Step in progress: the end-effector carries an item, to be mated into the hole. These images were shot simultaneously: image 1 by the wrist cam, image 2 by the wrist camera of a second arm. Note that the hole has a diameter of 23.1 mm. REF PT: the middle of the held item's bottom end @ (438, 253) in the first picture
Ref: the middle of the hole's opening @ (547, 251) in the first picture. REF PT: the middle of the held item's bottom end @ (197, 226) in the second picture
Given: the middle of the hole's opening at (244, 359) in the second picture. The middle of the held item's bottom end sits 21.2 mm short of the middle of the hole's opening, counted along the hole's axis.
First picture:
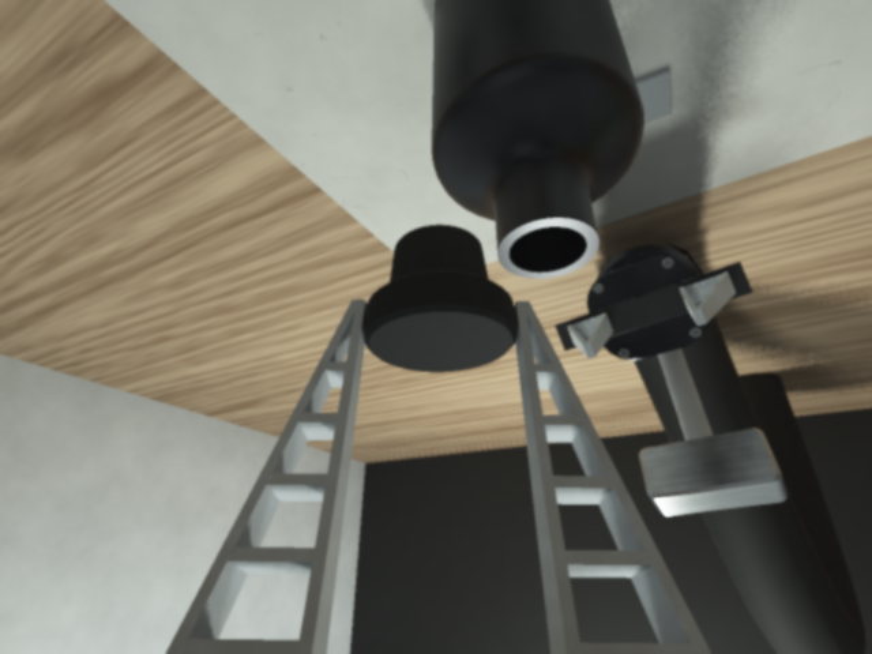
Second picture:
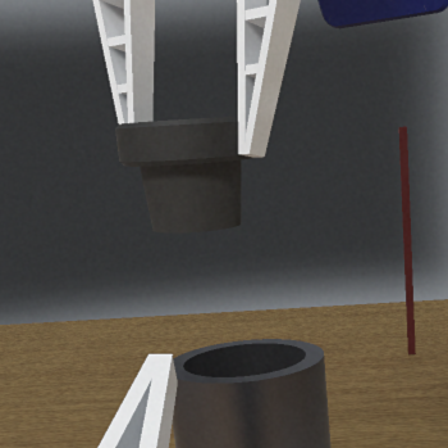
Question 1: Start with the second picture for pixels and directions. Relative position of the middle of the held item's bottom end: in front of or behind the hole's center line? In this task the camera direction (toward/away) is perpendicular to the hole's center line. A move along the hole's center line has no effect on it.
Behind

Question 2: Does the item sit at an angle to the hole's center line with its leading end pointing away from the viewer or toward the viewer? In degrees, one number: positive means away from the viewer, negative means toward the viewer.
1.4

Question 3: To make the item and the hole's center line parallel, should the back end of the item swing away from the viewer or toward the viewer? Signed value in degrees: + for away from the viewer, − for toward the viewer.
1.4

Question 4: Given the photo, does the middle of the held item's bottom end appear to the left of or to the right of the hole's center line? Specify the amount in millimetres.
Left, 6.7 mm

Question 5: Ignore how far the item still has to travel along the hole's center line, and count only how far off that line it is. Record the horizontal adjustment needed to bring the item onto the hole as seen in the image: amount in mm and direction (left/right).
6.7 mm right

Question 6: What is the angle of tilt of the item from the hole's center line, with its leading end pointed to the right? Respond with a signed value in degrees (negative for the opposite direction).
-1.0
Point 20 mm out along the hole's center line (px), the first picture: (554, 308)
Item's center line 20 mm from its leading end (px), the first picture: (440, 332)
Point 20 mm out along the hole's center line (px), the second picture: (233, 252)
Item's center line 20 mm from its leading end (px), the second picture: (188, 135)
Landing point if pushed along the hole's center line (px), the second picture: (207, 317)
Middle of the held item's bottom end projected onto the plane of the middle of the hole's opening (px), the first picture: (438, 184)

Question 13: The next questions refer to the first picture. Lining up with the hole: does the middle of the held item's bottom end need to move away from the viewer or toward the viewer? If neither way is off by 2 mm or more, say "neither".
Away

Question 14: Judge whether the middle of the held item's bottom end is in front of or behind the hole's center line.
In front
